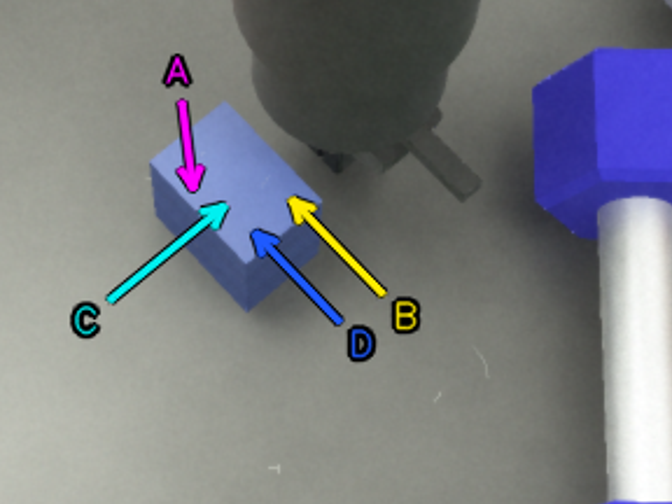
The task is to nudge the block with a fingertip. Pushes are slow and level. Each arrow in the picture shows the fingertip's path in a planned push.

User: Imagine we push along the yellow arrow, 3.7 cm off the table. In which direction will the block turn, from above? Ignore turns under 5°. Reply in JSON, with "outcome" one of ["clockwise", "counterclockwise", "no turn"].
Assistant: {"outcome": "counterclockwise"}
